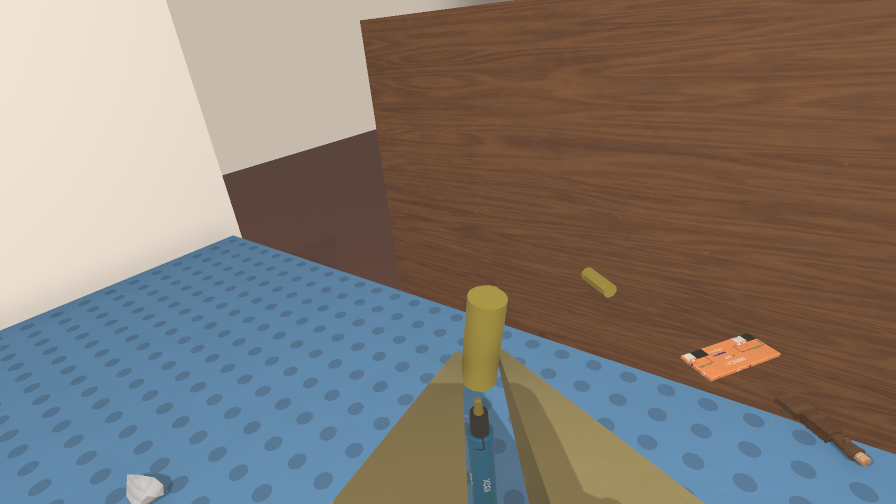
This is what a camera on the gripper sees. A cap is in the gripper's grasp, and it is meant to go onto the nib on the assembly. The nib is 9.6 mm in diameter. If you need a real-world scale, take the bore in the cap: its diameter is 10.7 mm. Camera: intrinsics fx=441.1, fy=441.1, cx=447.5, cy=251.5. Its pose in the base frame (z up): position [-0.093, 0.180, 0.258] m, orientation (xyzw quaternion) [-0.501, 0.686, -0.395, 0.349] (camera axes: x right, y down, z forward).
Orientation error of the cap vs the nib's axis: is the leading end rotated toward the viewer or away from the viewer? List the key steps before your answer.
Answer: If it were straight, the cap would be seen about 47° from end-on
It's seen about 44° from end-on
Its back end leans 47 - 44 = 3° toward the viewer, so its leading end points away from the viewer
=> away
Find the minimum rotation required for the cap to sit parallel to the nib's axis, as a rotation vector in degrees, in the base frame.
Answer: [-6, 6, 0]
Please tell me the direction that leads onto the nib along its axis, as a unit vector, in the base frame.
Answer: [0.00, 0.00, -1.00]
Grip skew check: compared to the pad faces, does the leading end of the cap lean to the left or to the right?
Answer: left
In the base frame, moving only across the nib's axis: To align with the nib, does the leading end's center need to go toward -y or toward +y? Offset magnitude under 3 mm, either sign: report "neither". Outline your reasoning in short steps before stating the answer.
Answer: Move to the right ≈ -0.9 mm, along [-0.26, -0.96, 0.00]
Move away from the viewer ≈ 18.4 mm, along [0.96, -0.26, 0.00]
y: -0.9 × -0.96 + 18.4 × -0.26 = -3.9 mm
=> -y
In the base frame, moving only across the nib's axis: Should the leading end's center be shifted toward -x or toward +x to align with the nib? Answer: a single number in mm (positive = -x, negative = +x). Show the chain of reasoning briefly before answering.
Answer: Move to the right ≈ -0.9 mm, along [-0.26, -0.96, 0.00]
Move away from the viewer ≈ 18.4 mm, along [0.96, -0.26, 0.00]
x: -0.9 × -0.26 + 18.4 × 0.96 = 17.9 mm
=> -17.9
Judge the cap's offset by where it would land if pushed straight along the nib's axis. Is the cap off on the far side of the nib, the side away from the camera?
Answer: No
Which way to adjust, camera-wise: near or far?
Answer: Far.
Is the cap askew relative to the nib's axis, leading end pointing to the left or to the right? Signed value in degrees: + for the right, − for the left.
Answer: -7
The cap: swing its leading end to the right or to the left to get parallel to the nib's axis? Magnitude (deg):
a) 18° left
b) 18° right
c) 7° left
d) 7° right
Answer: d
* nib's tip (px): (477, 399)
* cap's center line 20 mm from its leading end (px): (482, 339)
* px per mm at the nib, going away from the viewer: 1.6
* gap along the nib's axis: 29.7 mm
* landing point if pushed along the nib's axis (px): (482, 432)
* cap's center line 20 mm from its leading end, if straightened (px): (475, 336)
